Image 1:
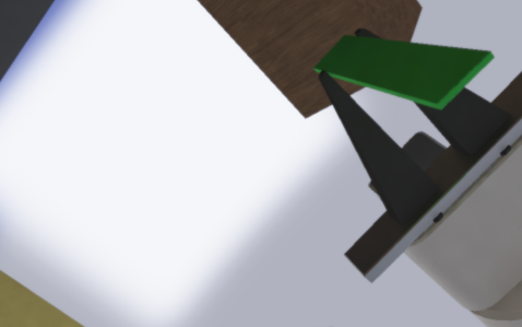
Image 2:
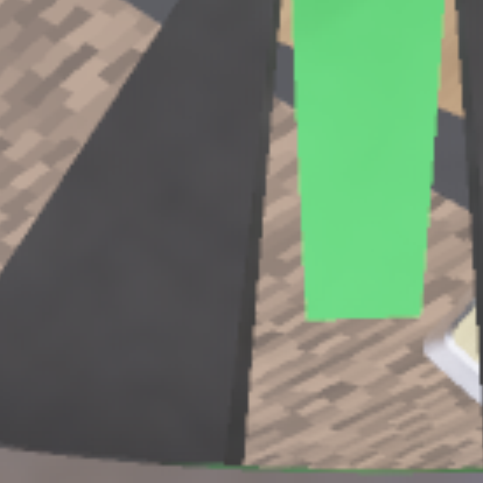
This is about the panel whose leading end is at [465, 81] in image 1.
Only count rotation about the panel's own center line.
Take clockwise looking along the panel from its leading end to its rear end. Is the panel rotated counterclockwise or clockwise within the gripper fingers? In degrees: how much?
clockwise, 3 degrees
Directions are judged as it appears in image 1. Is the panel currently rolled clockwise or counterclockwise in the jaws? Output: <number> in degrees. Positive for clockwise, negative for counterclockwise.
3
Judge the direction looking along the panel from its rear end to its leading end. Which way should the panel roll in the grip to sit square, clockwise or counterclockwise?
clockwise
